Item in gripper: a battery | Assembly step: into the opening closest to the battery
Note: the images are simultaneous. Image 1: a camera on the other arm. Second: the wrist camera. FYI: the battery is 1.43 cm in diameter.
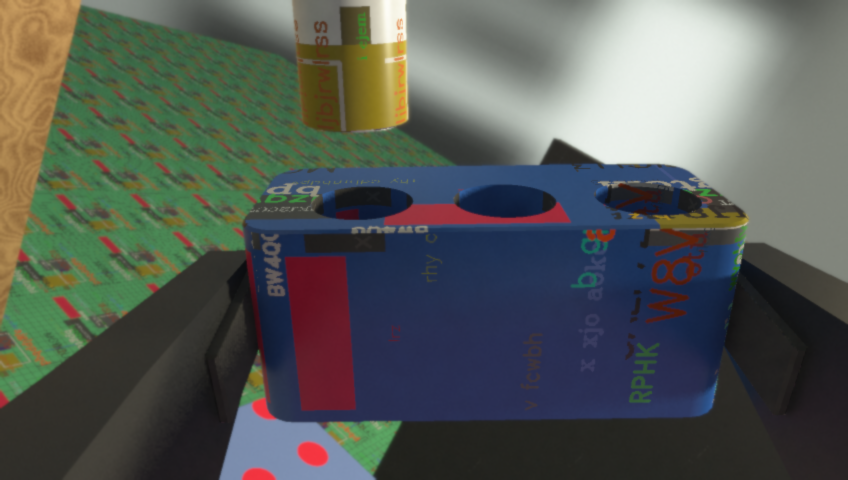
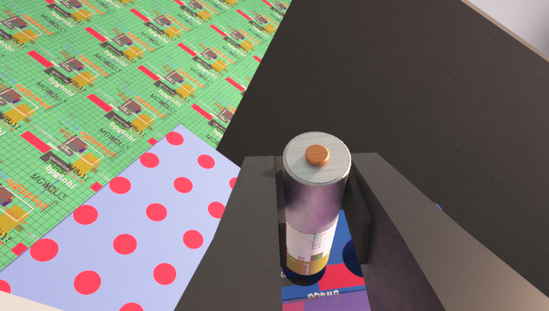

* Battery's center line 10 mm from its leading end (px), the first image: [351, 45]
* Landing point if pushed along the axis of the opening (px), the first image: [360, 204]
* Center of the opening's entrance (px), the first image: [362, 201]
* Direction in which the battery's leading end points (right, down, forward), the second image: [0.01, 0.59, 0.80]
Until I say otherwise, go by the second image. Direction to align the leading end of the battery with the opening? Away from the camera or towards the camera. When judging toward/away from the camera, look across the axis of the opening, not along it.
Away
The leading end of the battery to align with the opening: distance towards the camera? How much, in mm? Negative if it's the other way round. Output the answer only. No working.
-1
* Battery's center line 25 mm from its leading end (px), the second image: [310, 214]
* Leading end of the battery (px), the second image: [305, 252]
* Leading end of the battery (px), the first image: [355, 122]
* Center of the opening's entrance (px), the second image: [303, 264]
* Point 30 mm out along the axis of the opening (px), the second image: [308, 223]
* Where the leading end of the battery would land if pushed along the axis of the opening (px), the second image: [303, 266]
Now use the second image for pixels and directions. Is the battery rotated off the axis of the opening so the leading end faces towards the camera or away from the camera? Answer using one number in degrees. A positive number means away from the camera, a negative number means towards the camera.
0
